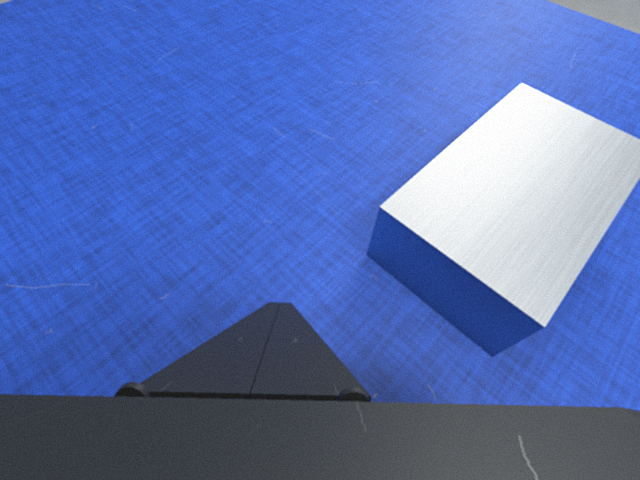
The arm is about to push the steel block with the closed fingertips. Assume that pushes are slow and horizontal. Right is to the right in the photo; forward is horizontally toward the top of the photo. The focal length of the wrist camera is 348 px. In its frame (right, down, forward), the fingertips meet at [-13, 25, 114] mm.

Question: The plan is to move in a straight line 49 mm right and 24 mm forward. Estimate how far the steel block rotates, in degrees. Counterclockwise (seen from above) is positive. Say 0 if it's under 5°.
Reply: 0

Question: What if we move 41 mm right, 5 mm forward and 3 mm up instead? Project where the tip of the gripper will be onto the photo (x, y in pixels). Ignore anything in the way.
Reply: [404, 301]

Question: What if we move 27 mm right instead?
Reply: [363, 317]

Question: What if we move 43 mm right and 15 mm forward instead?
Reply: [404, 276]

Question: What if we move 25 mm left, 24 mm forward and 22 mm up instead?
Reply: [199, 216]

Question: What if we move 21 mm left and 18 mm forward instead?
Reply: [224, 266]

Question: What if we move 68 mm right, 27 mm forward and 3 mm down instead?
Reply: [461, 253]
